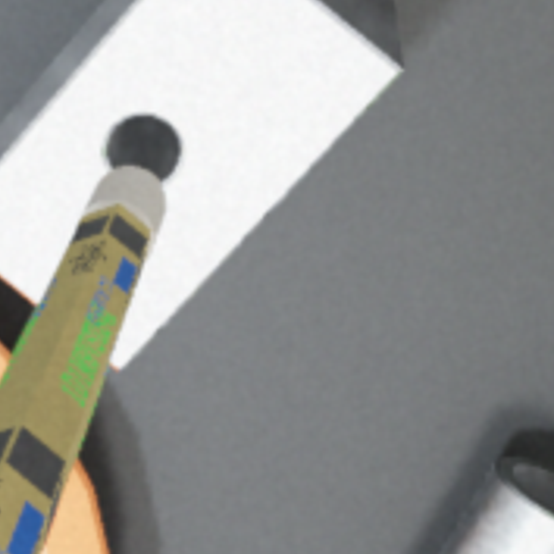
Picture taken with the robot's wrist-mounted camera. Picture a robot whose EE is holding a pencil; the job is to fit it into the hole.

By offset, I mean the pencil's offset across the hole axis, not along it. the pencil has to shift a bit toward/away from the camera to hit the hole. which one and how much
away, 1 mm
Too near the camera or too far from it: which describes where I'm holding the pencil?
Too near the camera.
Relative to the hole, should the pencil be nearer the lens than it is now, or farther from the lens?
Farther
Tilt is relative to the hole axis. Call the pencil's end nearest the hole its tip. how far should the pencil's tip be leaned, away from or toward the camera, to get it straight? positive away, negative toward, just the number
-2°
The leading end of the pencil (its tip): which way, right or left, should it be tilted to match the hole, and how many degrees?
Left, 2°
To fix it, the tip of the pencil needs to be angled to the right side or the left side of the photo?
It needs to be angled to the left side.
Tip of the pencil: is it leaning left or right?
Right.
